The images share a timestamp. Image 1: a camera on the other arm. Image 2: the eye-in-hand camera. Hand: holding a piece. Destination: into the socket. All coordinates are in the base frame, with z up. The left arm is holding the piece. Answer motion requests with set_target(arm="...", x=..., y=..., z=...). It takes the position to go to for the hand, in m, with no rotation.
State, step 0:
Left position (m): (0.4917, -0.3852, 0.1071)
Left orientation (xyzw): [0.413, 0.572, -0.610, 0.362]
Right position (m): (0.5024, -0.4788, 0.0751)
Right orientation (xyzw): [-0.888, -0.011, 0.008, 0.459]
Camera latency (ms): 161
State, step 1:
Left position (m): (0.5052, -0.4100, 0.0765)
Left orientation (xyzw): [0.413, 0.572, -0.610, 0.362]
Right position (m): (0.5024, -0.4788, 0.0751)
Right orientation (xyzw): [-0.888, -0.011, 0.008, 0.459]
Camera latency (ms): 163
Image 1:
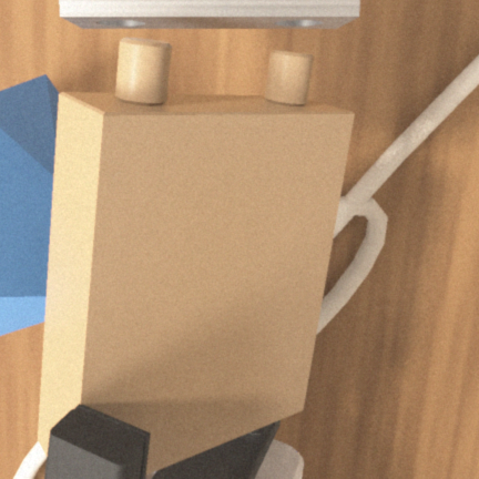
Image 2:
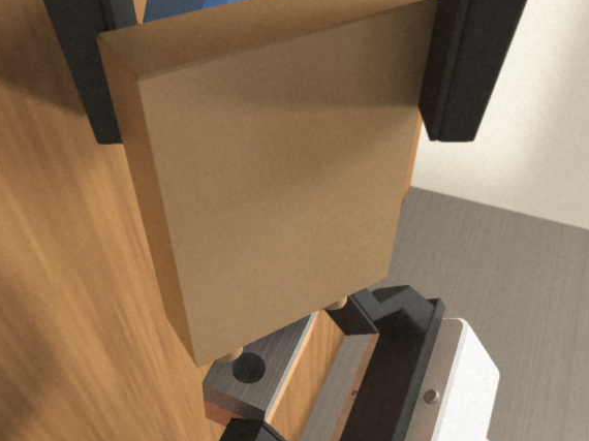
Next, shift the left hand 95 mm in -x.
set_target(arm="left", x=0.4102, y=-0.4100, z=0.0765)
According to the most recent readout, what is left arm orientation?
[0.413, 0.572, -0.610, 0.362]
